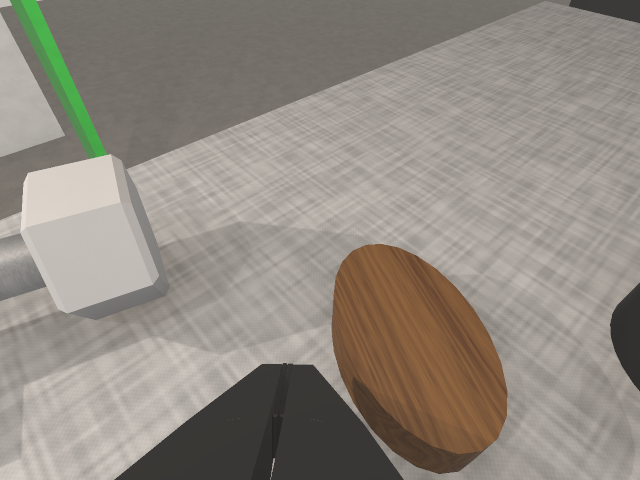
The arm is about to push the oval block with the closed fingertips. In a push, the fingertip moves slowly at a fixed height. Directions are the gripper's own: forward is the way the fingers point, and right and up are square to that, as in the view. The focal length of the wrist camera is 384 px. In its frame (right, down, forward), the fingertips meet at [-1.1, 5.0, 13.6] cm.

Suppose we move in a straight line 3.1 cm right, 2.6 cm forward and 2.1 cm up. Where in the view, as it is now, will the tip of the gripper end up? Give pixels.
[367, 302]

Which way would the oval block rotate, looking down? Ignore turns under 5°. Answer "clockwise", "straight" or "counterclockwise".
clockwise

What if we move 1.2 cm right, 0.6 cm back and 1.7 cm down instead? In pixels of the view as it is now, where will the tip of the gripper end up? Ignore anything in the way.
[322, 435]

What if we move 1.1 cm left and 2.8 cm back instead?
[239, 430]
